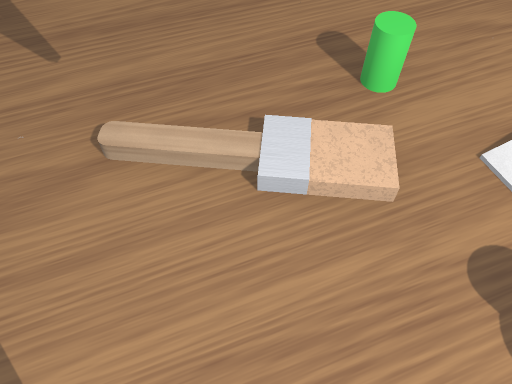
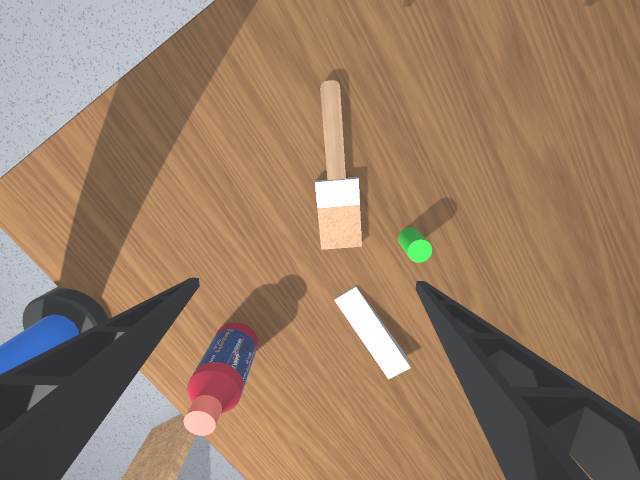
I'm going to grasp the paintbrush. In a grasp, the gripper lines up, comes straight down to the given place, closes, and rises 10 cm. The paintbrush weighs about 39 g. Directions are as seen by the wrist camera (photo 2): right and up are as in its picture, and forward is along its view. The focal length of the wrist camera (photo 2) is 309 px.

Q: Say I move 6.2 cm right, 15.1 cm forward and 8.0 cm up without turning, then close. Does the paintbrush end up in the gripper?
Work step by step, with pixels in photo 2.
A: Open fingertips: [319, 181] and [430, 182]
Their height above the table: 0.7 cm
Way in: a finger hits the paintbrush at [315, 184].
Answer: No.
